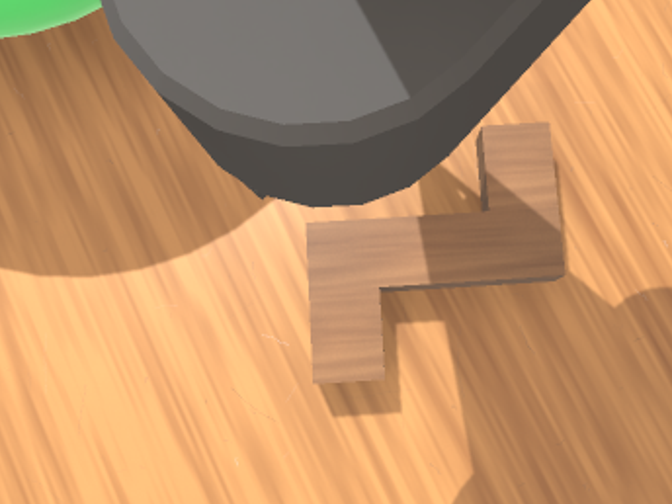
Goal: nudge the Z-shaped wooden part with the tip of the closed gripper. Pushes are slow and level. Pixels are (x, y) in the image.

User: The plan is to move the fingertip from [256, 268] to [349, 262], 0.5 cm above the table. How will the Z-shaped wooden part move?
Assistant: It slides along with almost no turn.
